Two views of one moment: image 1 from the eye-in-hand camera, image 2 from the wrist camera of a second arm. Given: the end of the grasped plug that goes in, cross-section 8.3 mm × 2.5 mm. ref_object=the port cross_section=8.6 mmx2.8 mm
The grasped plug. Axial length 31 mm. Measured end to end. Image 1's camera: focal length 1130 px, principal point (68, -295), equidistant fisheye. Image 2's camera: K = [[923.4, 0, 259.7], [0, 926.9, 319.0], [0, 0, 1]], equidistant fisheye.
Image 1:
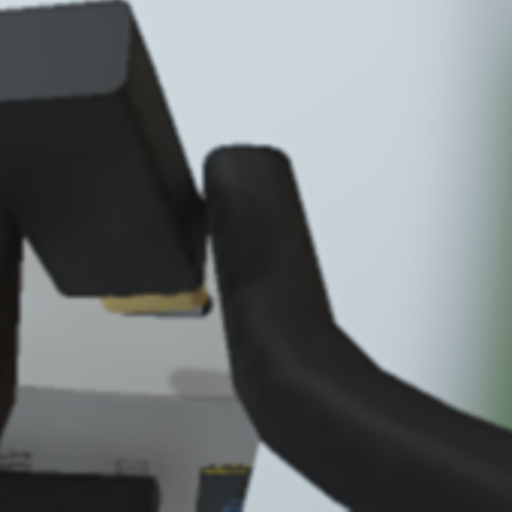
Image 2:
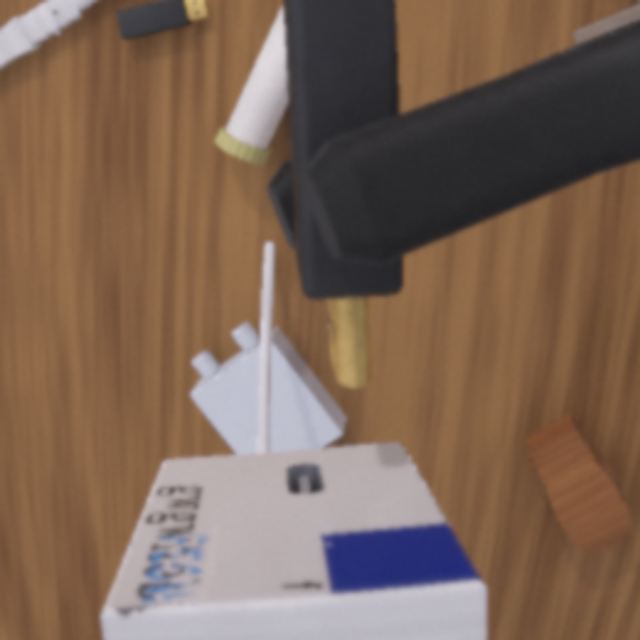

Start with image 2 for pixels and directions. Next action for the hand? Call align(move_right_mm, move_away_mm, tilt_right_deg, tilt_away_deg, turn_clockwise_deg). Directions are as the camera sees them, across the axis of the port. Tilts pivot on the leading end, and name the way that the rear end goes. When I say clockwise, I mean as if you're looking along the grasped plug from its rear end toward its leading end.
align(-4.0, 0.2, -2, 12, 0)

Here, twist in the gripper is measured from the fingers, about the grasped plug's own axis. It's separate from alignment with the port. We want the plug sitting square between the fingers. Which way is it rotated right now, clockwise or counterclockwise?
Right now it's rotated clockwise, by 7°.

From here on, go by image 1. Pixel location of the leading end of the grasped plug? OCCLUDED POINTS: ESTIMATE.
(155, 298)

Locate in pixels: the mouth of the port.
(162, 303)

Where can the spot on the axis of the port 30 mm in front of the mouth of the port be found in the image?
(164, 90)

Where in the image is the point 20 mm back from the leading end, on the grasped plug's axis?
(88, 160)

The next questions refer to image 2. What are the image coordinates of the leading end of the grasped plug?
(349, 367)

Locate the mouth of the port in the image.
(304, 478)

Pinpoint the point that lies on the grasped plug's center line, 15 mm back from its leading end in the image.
(343, 169)

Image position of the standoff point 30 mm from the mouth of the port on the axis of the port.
(275, 83)

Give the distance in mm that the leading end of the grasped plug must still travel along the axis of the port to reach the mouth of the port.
8.4 mm

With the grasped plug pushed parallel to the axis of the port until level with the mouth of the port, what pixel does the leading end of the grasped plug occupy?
(356, 475)

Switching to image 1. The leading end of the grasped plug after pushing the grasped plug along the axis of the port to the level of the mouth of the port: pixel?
(154, 344)
